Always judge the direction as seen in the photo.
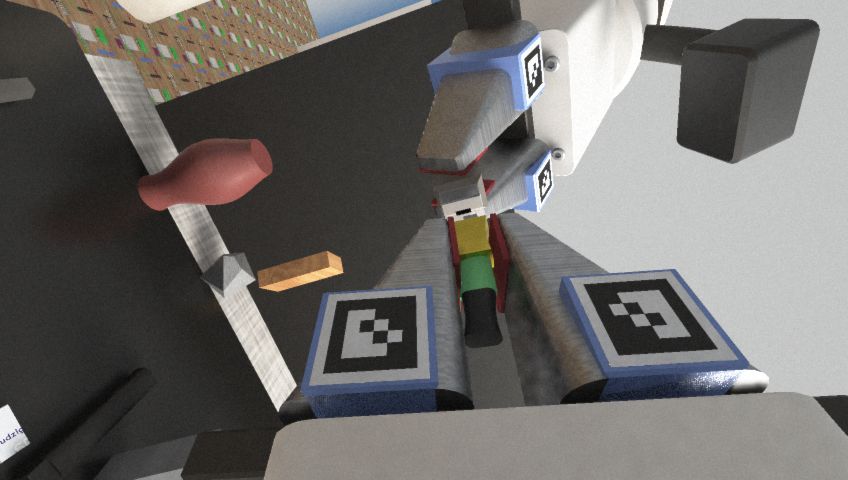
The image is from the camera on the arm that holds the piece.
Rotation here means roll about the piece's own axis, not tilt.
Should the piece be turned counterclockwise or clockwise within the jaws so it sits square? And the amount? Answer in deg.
clockwise, 12°

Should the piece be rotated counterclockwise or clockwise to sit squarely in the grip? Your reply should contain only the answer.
clockwise
